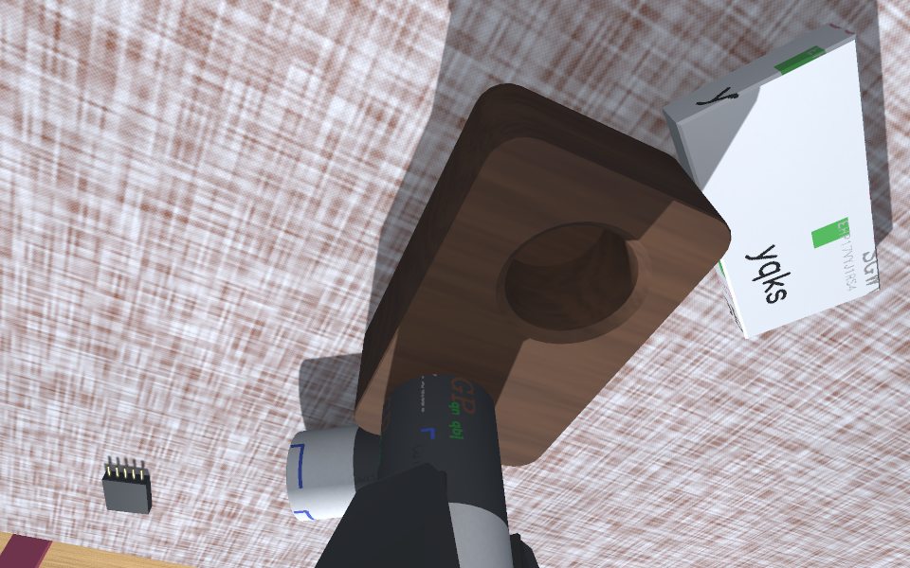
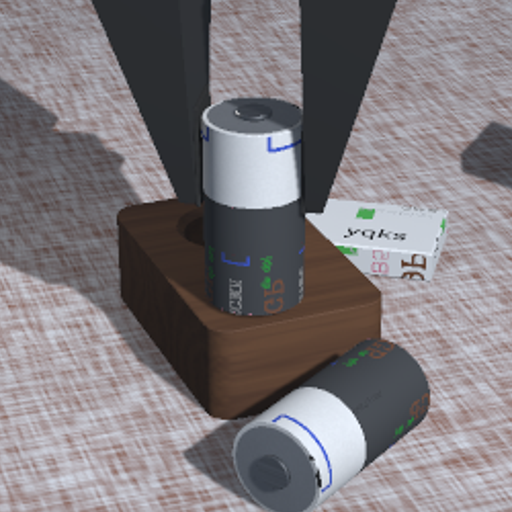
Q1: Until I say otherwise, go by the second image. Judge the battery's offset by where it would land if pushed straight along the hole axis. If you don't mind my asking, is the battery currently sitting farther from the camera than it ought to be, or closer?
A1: closer
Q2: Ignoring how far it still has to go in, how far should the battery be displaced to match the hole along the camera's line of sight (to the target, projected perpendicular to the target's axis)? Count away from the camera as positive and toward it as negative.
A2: +44 mm
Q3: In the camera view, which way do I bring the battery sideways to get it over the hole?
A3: To the left
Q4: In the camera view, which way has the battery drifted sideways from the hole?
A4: To the right
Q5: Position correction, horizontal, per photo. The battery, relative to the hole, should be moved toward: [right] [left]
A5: Left
